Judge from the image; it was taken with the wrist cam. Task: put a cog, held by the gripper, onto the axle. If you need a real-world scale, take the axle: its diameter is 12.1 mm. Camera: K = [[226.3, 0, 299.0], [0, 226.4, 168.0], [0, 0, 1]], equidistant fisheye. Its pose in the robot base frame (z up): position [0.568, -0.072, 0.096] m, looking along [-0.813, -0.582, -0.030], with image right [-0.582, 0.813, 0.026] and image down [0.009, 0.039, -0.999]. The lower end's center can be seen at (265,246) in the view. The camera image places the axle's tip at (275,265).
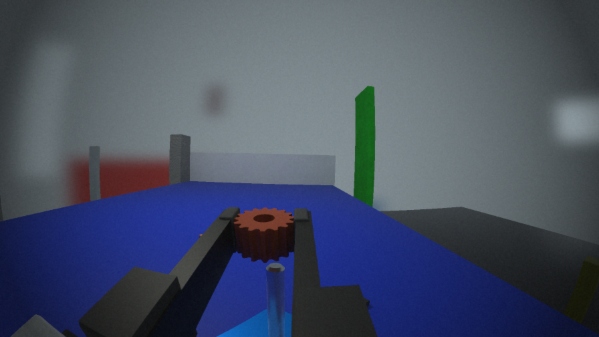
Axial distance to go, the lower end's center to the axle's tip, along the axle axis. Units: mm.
13.9 mm
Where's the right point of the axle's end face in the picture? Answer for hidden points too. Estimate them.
(281,265)
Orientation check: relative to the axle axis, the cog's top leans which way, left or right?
Left
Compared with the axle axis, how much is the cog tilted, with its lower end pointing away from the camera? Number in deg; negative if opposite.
8
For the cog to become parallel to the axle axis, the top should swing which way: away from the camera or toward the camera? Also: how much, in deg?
Away, 8°
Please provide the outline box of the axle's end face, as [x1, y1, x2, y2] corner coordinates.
[269, 262, 281, 268]
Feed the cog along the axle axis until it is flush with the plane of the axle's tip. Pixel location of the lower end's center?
(266,266)
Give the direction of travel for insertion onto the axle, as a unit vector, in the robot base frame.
[0.00, 0.00, -1.00]
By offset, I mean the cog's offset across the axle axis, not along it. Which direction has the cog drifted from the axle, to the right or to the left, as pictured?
It has drifted to the left.
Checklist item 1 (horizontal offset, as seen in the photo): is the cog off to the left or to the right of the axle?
Left
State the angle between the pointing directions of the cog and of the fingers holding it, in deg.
90°
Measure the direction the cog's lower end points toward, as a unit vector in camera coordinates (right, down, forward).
[0.00, 0.98, 0.17]
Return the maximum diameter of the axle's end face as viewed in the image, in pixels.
13 px
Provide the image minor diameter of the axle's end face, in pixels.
5 px
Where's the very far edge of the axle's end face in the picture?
(275,262)
